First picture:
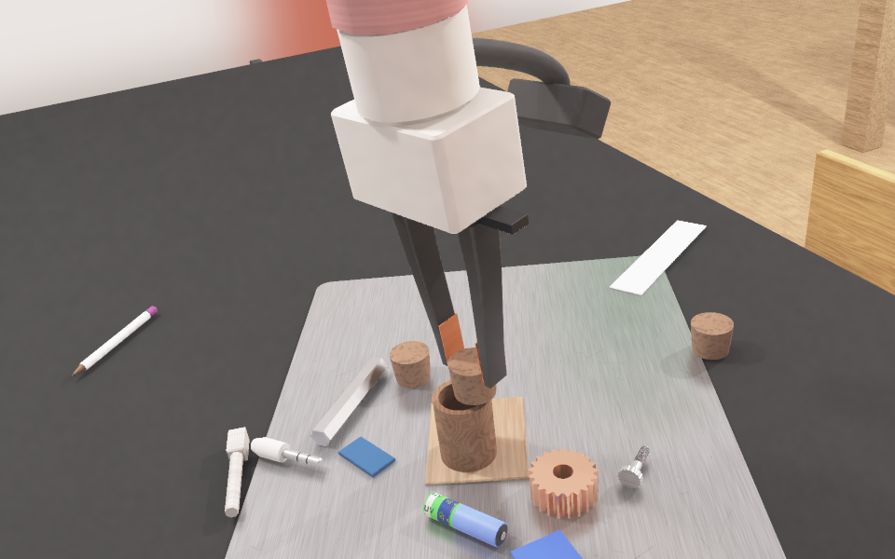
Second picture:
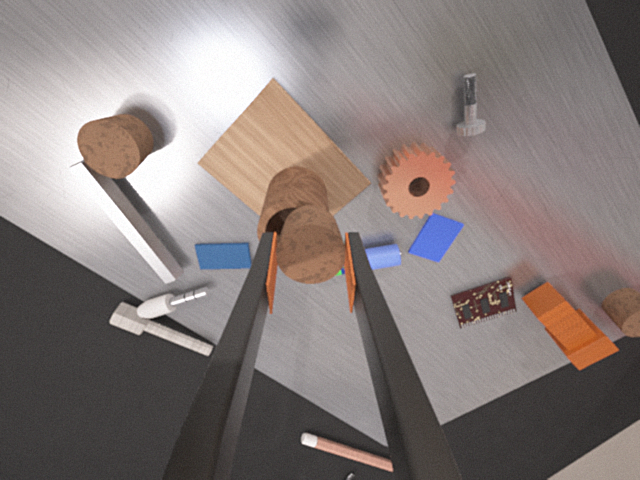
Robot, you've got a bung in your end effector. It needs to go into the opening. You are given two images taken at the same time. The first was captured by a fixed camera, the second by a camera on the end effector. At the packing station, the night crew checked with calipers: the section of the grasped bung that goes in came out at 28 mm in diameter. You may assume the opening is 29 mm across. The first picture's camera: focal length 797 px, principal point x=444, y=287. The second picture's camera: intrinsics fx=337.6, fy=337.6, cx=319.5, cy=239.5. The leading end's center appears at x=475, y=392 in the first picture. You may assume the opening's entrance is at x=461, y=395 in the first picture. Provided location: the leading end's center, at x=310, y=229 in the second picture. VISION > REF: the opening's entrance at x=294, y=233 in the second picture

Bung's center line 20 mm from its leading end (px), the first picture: x=472, y=365
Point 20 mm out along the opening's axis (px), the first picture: x=458, y=369
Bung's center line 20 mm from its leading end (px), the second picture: x=310, y=252
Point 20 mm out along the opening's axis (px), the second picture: x=292, y=256
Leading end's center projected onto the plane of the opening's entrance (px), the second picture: x=310, y=225
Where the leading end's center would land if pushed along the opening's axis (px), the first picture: x=475, y=397

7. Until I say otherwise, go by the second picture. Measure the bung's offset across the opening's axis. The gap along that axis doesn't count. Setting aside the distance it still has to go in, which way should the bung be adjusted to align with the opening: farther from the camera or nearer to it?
Farther

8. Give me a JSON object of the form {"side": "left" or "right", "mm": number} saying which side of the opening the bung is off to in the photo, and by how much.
{"side": "right", "mm": 7.9}

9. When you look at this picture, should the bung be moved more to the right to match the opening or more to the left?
left
